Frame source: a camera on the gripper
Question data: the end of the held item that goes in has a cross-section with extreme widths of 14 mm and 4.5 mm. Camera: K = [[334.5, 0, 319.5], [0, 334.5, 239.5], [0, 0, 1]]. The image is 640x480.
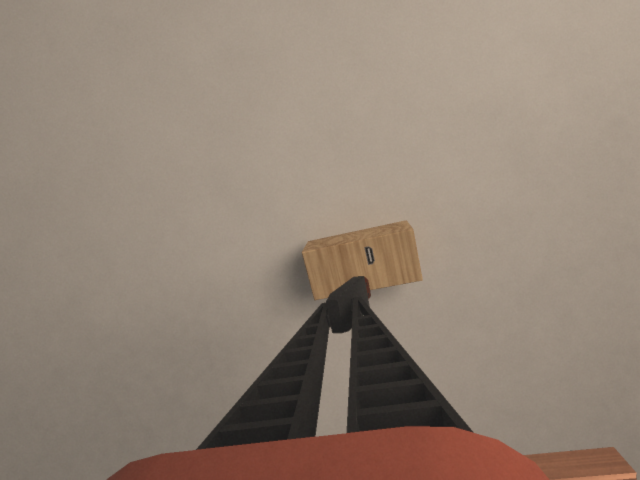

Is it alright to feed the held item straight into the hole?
No. Swing the held item's tail end 18° right and 7° farther from the camera, pivoting on its leading end. Move the held item 4.7 mm right and 3.2 mm farther from the camera. Then push it straight in.
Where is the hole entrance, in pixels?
[369, 255]
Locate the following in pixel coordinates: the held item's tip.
[366, 287]
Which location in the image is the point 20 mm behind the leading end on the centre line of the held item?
[355, 298]
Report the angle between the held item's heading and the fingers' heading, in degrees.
20
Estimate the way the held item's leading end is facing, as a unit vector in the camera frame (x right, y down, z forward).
[0.43, -0.15, 0.89]
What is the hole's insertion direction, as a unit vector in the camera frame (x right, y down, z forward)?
[0.11, -0.24, 0.96]
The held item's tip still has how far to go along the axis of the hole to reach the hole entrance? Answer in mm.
Unclear at this size: probably 61 to 90 mm. A closer look would settle it.
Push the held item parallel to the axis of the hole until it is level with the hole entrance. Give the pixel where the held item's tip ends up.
[363, 252]
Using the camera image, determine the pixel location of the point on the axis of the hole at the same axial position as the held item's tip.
[374, 292]
